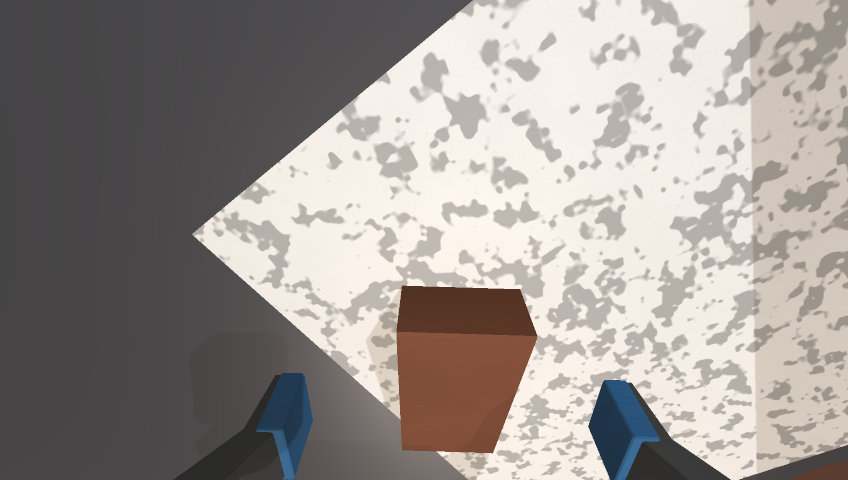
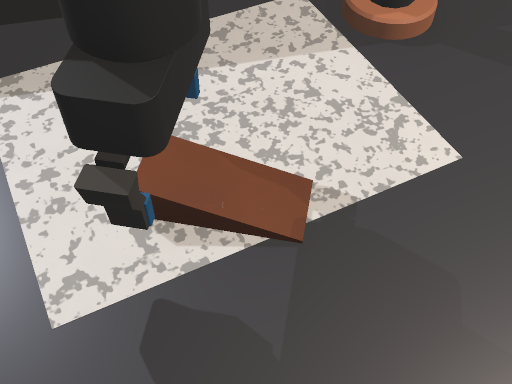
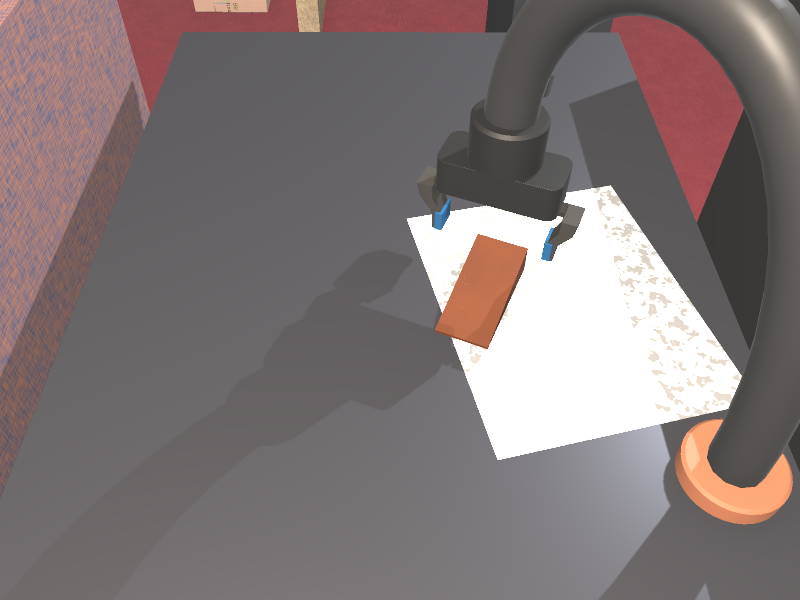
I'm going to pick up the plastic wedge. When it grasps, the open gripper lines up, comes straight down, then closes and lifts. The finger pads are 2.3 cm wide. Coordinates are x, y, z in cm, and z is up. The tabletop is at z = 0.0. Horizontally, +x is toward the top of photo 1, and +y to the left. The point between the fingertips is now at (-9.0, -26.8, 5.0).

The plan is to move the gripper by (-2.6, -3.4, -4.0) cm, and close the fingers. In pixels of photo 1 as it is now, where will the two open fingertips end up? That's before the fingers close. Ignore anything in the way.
(407, 367) and (620, 372)

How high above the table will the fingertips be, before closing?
1.0 cm

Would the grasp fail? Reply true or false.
true

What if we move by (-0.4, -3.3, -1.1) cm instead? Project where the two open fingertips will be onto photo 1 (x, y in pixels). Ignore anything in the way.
(399, 382) and (663, 388)

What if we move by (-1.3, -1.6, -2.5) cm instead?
(366, 371) and (603, 376)
